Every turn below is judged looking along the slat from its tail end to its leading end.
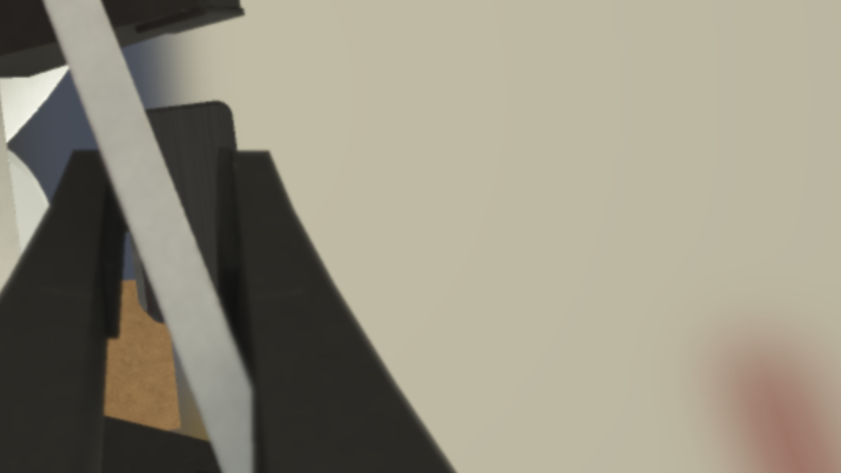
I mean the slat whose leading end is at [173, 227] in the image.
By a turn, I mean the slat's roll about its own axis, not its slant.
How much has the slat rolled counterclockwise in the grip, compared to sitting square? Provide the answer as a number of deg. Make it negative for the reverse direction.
21.8
